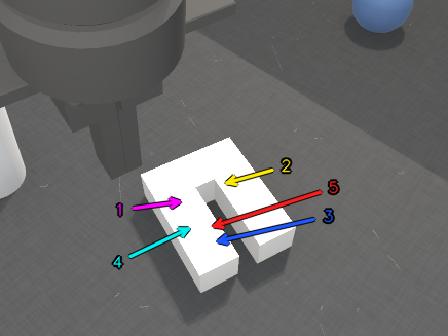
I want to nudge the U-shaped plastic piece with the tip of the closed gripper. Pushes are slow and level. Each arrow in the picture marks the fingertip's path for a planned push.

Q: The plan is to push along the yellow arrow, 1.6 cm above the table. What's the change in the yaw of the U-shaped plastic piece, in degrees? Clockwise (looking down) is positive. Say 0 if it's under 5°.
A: -10
